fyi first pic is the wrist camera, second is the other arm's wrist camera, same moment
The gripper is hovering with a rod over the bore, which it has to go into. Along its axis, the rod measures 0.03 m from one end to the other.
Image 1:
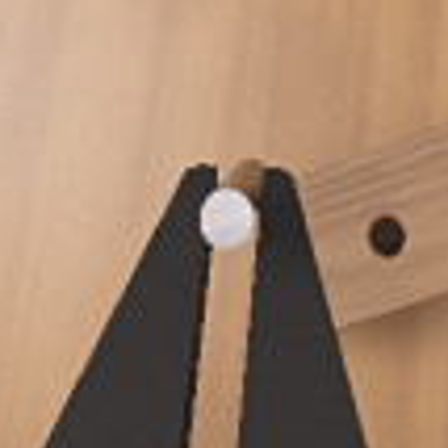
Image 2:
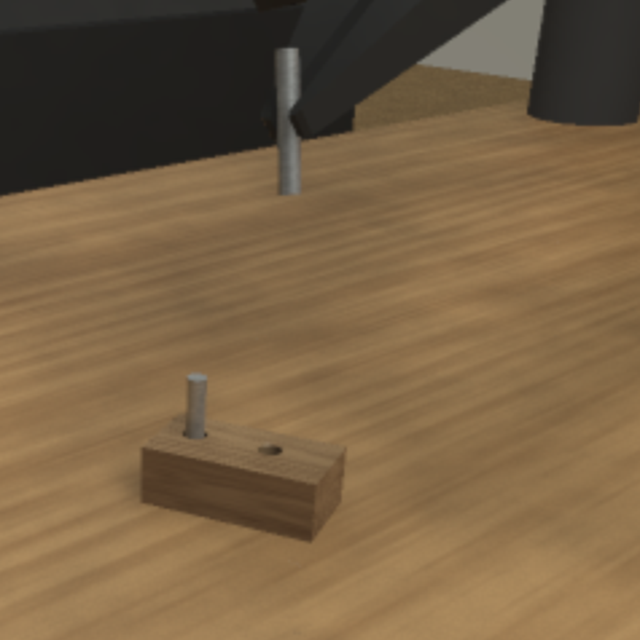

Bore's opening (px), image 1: (386, 236)
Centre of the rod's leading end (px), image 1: (248, 180)
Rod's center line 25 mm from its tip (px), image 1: (231, 211)
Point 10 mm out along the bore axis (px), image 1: (375, 236)
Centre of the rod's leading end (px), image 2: (290, 194)
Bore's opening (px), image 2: (269, 449)
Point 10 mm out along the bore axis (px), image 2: (272, 412)
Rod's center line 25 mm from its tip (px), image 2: (287, 73)
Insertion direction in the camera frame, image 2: [-0.01, 0.88, 0.47]
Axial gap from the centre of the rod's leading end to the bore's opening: 64 mm
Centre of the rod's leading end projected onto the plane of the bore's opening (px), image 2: (271, 462)
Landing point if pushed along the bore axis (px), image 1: (359, 198)
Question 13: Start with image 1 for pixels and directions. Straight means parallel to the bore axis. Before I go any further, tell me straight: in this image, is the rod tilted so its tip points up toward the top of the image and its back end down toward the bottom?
Yes
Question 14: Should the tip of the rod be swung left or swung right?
It should be swung right.
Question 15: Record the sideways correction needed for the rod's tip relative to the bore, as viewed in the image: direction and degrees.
Right, 13°
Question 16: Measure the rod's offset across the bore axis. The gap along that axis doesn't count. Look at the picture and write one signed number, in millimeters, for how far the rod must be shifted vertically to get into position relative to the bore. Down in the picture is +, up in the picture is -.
+6 mm
